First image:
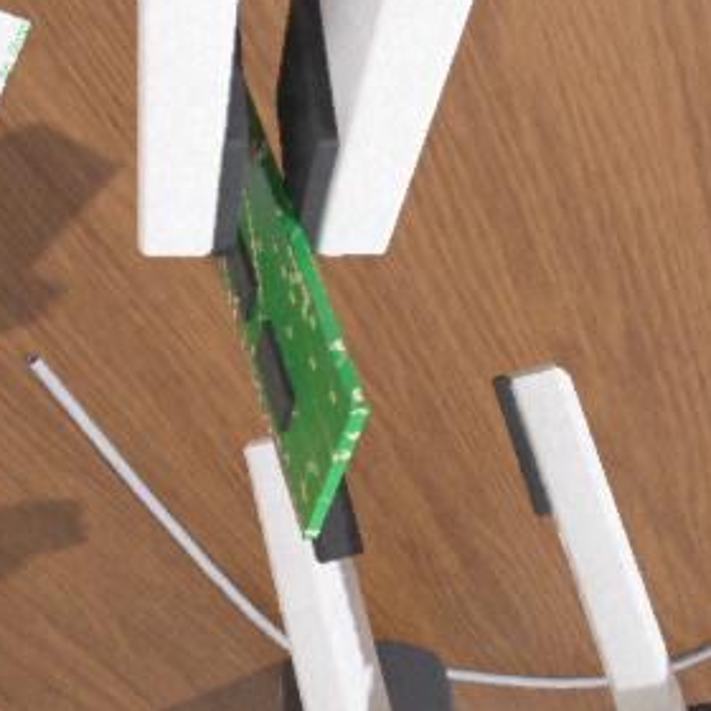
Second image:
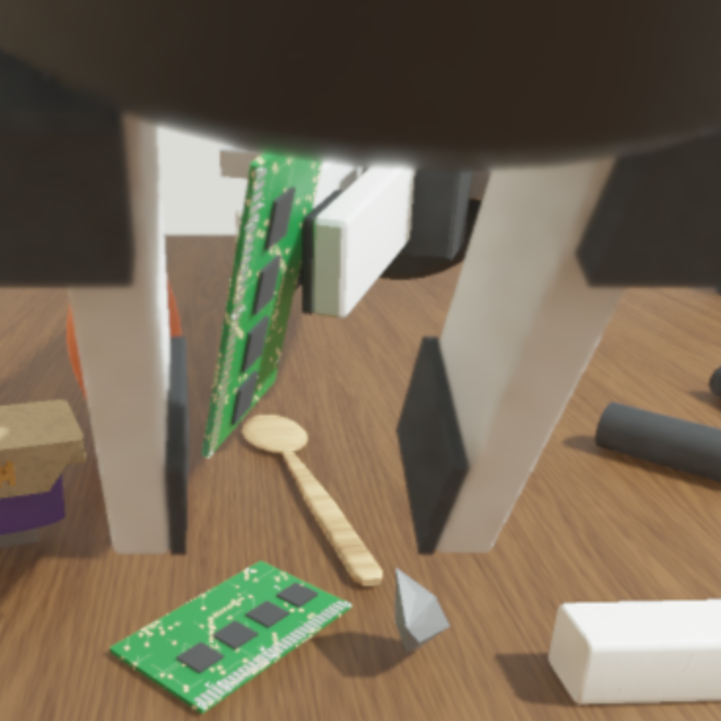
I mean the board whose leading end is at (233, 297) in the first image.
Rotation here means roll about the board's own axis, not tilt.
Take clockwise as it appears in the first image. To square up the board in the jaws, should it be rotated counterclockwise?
no

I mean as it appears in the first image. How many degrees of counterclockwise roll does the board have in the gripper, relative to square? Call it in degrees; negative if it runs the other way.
13

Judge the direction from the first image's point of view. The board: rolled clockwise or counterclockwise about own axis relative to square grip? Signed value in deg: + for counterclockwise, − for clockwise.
13

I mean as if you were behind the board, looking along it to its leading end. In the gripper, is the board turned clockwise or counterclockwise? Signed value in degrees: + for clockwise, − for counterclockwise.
-13
